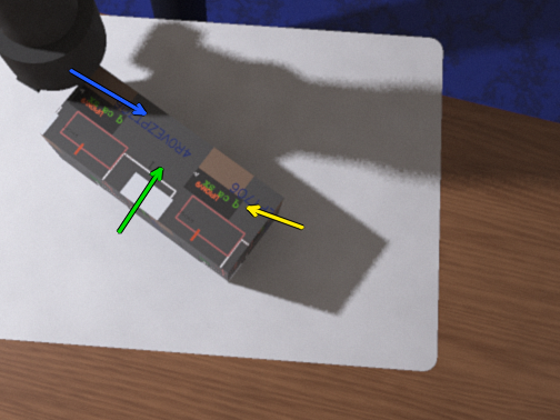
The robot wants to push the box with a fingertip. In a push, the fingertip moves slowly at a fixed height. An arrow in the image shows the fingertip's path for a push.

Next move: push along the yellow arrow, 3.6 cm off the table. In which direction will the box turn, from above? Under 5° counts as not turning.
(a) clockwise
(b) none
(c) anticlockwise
b
